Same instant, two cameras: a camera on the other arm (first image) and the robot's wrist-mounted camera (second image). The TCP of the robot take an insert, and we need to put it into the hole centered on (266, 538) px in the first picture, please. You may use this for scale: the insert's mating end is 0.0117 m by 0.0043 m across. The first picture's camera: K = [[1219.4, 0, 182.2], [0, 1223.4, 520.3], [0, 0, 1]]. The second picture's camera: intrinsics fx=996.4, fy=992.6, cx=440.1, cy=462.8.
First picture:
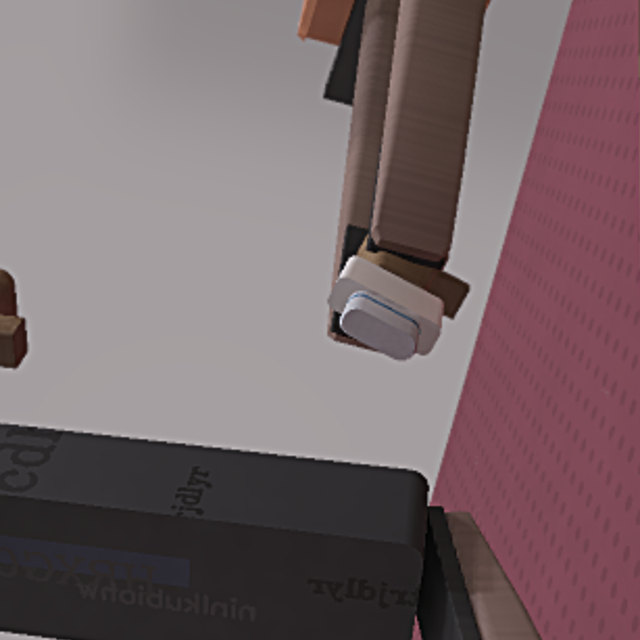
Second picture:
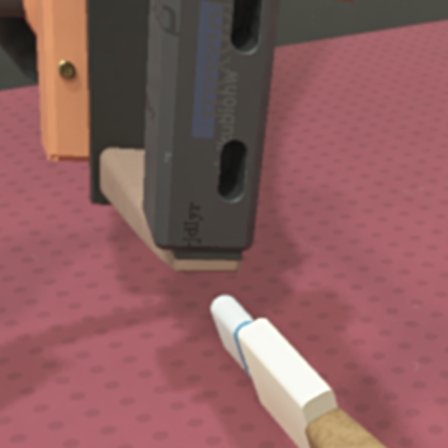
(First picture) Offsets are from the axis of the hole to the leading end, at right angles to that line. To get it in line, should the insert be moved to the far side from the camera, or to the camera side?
To the far side from the camera, 9 mm.

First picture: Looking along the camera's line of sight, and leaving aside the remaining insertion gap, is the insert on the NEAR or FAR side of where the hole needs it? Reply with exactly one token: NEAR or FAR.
NEAR

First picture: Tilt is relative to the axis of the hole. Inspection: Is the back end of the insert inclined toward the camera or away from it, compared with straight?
The back end is inclined 15° away from the camera.

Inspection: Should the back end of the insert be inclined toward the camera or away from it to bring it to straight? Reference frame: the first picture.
The back end should be inclined 15° toward the camera.

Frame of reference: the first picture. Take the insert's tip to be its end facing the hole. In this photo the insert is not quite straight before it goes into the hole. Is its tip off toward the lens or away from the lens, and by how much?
Toward the lens, 15°

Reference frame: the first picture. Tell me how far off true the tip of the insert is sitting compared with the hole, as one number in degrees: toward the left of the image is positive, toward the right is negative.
3°

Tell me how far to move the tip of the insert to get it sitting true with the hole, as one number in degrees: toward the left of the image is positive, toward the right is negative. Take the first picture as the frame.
-3°

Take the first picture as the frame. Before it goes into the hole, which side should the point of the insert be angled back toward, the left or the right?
It should be angled back toward the right.

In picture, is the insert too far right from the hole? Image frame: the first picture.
Yes

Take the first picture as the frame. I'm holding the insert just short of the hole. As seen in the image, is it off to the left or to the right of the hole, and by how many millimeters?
To the right, 9 mm

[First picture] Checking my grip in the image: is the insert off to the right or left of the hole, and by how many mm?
Right, 9 mm
